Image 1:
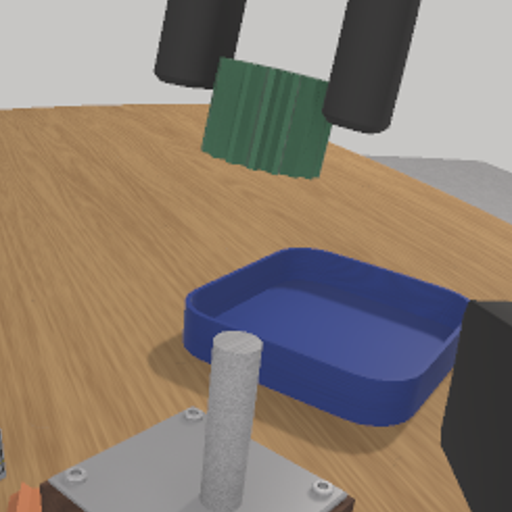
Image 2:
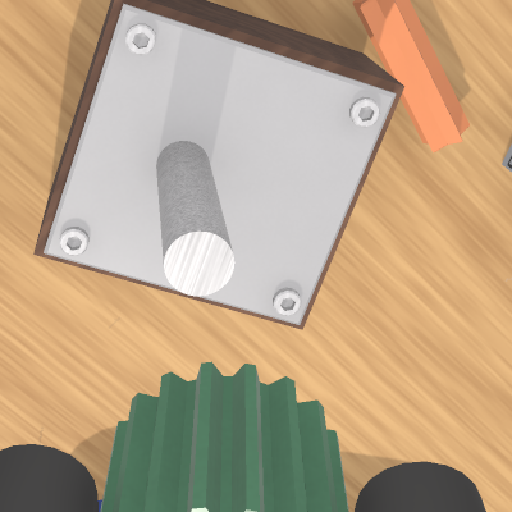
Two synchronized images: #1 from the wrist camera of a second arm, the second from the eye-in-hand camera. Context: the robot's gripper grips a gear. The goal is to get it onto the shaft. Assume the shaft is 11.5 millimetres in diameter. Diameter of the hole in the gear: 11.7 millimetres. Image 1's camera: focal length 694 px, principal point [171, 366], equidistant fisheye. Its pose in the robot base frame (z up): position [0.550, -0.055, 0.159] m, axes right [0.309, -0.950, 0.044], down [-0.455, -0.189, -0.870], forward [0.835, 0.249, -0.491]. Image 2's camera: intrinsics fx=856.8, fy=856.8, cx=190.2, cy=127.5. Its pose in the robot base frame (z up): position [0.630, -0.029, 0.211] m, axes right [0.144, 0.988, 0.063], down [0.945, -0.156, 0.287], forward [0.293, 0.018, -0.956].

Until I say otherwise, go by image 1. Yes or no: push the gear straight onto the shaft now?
No. Tilt the gear's back end 8° left and 3° toward the camera, pivoting on its leading end. Shift the gear 1.2 mm left and 3.7 mm toward the camera. Then push it straight on.
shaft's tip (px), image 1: [237, 341]
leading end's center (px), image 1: [260, 161]
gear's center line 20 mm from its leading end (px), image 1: [281, 72]
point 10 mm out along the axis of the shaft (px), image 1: [241, 302]
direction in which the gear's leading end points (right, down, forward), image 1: [-0.19, 0.87, 0.45]
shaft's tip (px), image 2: [199, 264]
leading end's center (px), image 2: [225, 454]
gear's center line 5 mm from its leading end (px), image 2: [225, 487]
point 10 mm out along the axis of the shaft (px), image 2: [204, 293]
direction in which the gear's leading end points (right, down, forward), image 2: [0.05, -0.38, 0.92]
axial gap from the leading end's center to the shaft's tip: 41.9 mm
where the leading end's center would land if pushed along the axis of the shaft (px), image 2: [199, 286]
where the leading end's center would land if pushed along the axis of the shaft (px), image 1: [243, 335]
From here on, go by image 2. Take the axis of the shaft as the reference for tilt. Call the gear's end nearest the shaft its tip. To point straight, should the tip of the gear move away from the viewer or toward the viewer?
away
